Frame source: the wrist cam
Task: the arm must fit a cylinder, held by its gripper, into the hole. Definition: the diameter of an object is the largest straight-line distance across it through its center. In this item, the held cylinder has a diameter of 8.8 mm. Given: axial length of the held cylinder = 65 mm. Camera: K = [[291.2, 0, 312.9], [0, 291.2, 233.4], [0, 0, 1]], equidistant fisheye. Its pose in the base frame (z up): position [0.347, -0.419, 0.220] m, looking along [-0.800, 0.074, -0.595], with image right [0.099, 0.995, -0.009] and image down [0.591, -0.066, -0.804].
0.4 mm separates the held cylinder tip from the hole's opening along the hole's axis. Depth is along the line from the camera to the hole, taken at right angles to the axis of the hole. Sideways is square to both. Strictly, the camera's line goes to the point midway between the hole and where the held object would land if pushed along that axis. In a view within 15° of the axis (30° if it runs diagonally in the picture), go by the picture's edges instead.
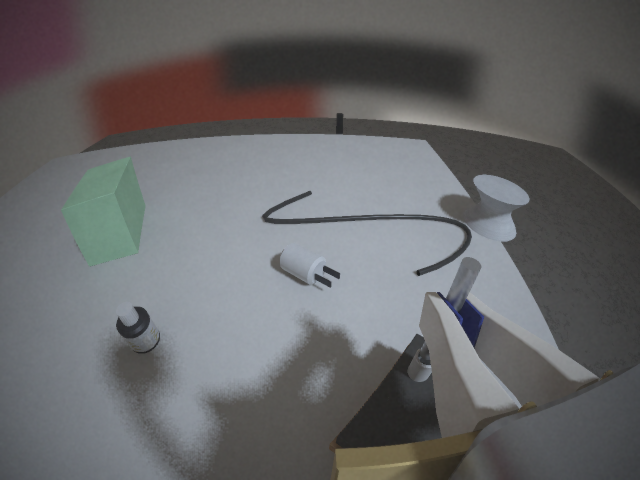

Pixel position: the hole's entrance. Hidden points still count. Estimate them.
(427, 356)
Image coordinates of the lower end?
(427, 353)
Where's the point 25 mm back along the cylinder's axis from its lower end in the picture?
(442, 325)
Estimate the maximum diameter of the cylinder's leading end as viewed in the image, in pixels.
15
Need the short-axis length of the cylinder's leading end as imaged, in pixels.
13
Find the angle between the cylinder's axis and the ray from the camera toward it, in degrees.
38.1
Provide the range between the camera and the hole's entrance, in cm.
16.7 cm
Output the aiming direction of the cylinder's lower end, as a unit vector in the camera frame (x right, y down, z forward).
[-0.03, 0.83, 0.56]
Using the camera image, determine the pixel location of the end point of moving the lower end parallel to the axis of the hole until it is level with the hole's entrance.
(426, 353)
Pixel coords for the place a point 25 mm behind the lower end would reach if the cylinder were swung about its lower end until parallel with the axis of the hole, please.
(441, 327)
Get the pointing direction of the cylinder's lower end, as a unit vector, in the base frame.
[0.03, -0.04, -1.00]
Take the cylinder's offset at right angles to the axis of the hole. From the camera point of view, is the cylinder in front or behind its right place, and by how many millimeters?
Behind, 1.6 mm
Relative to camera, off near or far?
Far
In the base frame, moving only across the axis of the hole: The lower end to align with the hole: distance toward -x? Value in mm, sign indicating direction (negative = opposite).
-2.0
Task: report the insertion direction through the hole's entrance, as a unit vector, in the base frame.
[0.00, 0.00, -1.00]
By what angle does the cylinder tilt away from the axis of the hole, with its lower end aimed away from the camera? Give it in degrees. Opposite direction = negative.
-3.0
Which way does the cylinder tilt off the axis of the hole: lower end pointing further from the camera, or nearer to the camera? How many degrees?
3.0° nearer
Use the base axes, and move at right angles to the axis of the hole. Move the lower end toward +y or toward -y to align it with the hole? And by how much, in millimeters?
0.3 mm -y
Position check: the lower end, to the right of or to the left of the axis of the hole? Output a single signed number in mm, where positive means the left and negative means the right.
+1.2
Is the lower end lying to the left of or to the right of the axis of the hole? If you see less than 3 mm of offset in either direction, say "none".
none
